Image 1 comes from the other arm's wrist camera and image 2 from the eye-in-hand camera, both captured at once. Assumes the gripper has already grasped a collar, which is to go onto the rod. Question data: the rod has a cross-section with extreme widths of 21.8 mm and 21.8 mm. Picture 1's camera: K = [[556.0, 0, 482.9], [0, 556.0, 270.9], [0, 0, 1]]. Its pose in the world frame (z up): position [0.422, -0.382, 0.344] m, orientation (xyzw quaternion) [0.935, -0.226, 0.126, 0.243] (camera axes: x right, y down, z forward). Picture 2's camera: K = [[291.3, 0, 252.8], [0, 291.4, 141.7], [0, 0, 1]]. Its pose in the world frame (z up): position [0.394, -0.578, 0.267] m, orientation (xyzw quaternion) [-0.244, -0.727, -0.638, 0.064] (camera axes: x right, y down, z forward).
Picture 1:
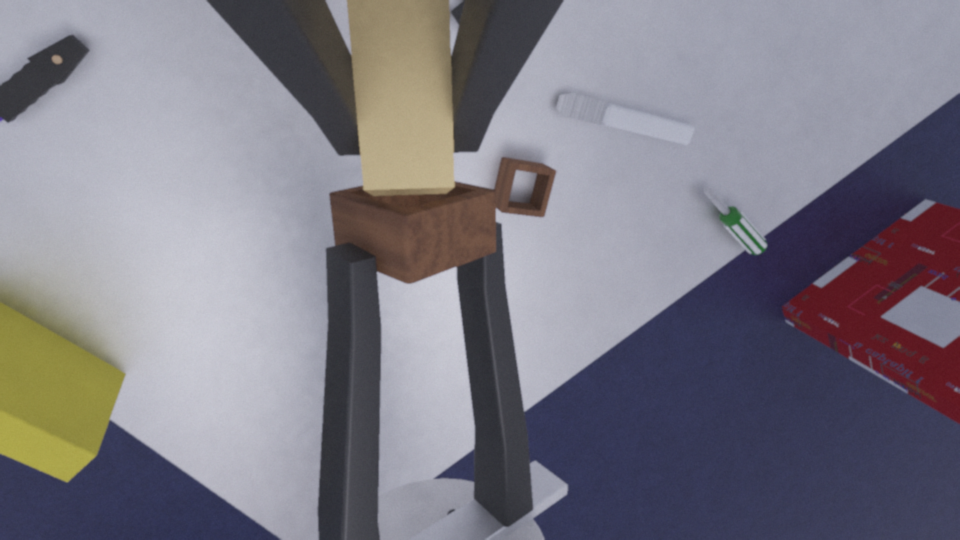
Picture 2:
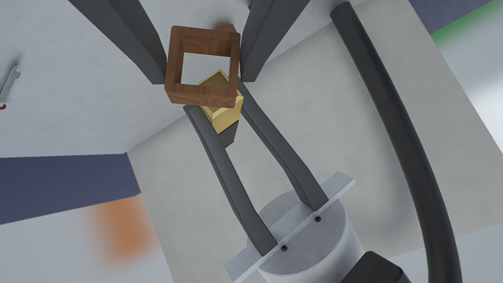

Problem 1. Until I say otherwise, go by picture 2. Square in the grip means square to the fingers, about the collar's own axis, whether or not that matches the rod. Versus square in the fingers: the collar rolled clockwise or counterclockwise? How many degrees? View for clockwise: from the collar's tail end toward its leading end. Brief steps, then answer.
Across its leading end, its midline runs from (173, 73) to (236, 79)
Square in the fingers, that would run from (173, 76) to (236, 75)
So it's rolled about 7° clockwise
Answer: Clockwise, 7 degrees
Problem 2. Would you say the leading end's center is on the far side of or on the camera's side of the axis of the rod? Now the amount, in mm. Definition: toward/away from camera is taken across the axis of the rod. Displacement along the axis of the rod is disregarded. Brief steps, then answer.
Picture 2: leading end at (205, 76), rod at (216, 91)
Picture 1: leading end at (413, 191), rod at (410, 186)
Let g be the gap along the axis, d the offset away from picture 2's camera, and s the offset to the right in picture 2
s ≈ -5.3 mm
In picture 2 it looks 8.3 mm out along the axis: 0.35 g + 0.94 d + 0.04 s = 8.3
In picture 1 it looks 1.4 mm out along the axis: 0.97 g - 0.2 d + 0.12 s = 1.4
Solving: g = 3.7 mm, d = 7.7 mm
Answer: Far side, 7.7 mm
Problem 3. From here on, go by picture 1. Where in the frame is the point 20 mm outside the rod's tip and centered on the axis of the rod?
(414, 258)
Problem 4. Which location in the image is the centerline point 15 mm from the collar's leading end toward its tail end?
(415, 242)
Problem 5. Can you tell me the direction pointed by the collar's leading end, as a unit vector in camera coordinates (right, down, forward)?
[-0.01, -0.93, -0.37]
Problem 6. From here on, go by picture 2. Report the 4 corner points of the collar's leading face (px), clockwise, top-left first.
(176, 44), (238, 50), (234, 108), (170, 103)
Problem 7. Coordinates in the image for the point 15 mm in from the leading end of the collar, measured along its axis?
(204, 63)
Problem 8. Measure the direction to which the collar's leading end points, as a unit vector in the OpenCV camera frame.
[-0.12, 0.19, 0.98]
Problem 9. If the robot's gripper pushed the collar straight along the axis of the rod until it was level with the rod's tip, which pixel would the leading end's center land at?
(205, 78)
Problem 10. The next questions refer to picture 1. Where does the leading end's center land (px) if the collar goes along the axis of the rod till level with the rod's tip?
(412, 178)
